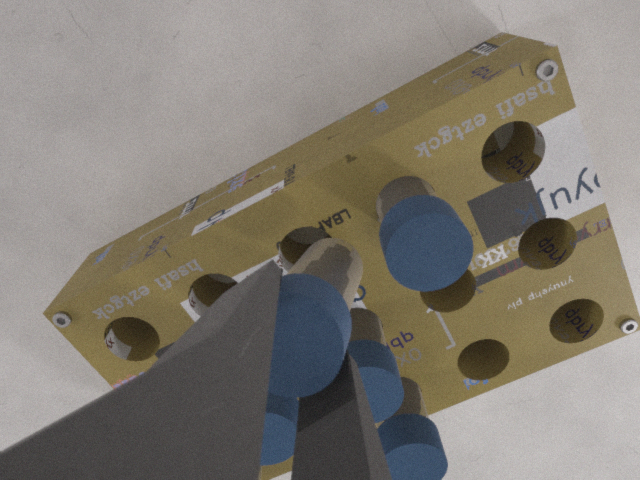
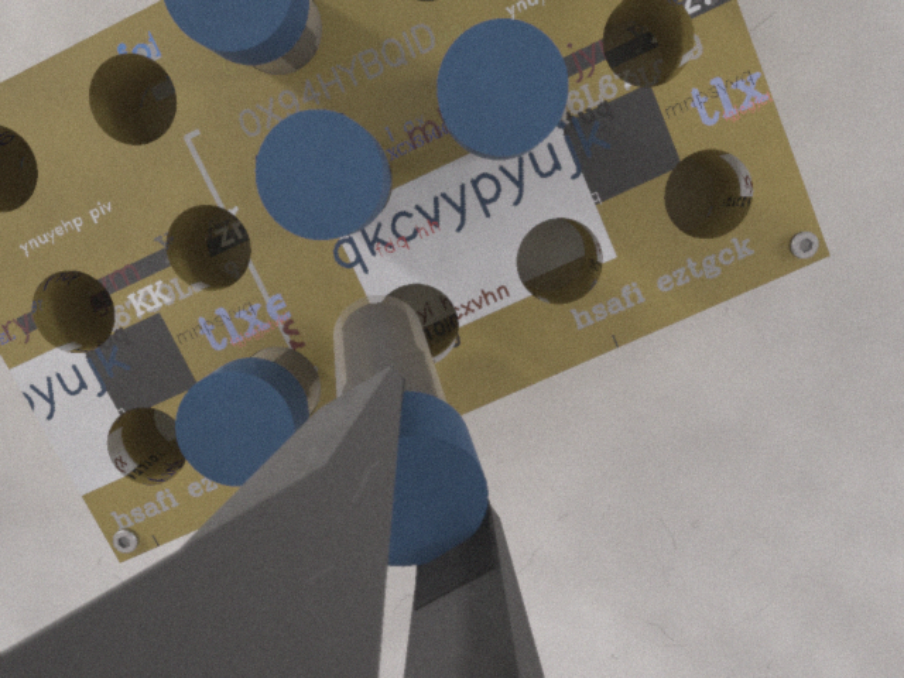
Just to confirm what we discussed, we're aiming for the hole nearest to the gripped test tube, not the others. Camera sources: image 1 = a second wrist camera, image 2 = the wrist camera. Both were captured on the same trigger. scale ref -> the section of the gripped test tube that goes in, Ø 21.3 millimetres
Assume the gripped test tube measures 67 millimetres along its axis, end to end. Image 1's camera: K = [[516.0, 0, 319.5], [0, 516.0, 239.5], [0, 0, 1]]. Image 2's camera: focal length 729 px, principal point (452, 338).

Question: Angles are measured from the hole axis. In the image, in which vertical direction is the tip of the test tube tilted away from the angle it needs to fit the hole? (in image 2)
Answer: Up
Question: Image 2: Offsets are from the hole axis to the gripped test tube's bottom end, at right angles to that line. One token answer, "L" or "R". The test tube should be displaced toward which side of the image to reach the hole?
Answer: R
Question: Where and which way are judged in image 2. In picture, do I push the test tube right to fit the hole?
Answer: Yes
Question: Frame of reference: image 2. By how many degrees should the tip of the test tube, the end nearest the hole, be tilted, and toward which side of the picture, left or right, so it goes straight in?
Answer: 11° to the right
